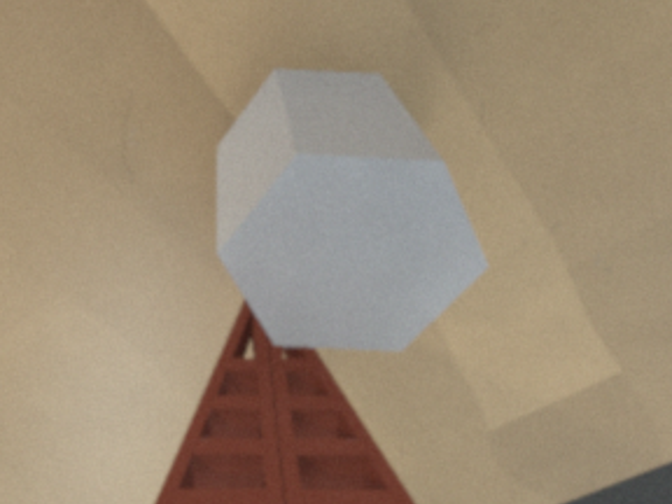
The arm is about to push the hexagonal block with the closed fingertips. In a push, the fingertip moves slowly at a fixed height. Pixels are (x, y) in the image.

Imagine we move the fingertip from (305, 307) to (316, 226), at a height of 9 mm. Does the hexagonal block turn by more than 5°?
No
